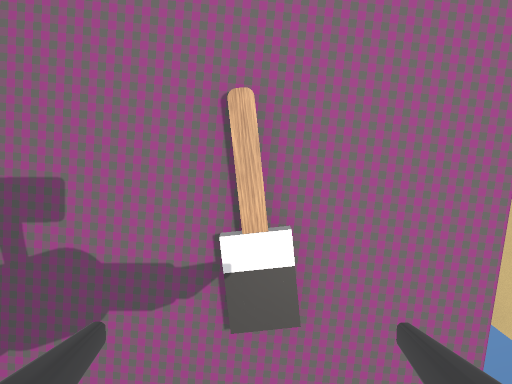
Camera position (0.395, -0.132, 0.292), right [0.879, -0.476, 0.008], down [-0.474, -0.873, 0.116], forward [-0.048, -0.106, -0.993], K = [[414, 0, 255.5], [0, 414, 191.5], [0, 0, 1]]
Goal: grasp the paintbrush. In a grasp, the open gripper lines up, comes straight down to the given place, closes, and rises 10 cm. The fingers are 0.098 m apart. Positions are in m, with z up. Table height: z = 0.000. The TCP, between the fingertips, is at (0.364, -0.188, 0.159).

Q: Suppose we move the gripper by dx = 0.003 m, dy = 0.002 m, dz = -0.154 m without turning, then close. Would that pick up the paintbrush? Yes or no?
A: Yes

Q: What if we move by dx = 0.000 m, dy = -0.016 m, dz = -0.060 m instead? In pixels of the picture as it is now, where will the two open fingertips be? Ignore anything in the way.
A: (165, 303) and (368, 304)

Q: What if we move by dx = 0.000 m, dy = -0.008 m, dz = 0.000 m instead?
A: (119, 353) and (407, 353)
